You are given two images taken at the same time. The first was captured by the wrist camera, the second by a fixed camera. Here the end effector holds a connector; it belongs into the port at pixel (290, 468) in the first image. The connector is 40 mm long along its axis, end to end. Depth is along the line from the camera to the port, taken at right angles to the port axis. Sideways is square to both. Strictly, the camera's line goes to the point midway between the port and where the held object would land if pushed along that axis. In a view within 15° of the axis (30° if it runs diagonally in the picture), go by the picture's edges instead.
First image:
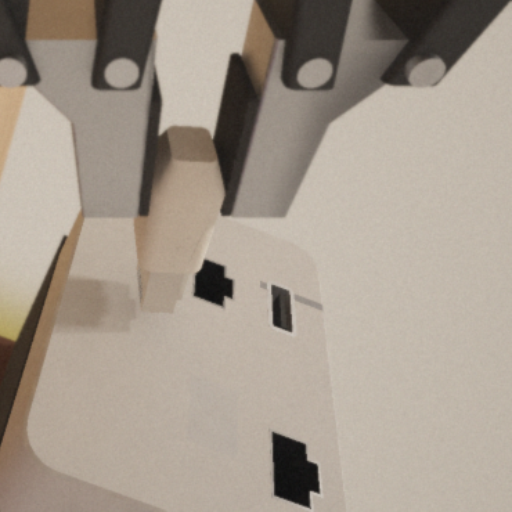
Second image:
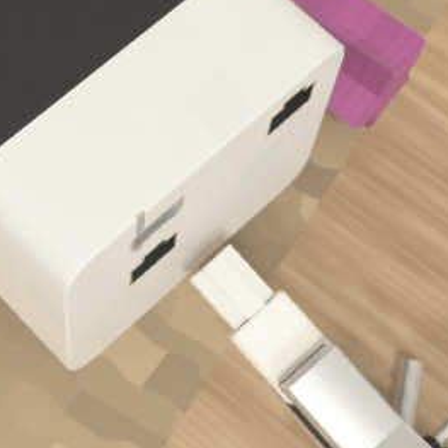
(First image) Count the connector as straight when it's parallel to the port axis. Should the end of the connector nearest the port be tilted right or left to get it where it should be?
left
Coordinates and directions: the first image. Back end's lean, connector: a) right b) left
b
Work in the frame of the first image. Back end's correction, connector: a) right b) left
a
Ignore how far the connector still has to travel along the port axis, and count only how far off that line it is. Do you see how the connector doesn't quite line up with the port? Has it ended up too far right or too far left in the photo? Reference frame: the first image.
It's ended up too far left.
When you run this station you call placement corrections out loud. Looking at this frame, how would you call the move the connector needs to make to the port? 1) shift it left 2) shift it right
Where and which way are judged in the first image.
2
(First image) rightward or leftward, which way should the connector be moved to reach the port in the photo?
rightward
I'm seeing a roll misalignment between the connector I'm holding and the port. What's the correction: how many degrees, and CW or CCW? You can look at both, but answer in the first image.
12.5° CW
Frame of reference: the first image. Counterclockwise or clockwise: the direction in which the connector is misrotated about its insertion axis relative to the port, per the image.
counterclockwise
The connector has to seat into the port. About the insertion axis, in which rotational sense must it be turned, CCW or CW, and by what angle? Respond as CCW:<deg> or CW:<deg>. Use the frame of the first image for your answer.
CW:12.5
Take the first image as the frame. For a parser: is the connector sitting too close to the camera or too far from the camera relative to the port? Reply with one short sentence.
It is too far from the camera.
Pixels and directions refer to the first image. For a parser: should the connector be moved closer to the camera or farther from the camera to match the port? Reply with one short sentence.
It should be moved closer to the camera.
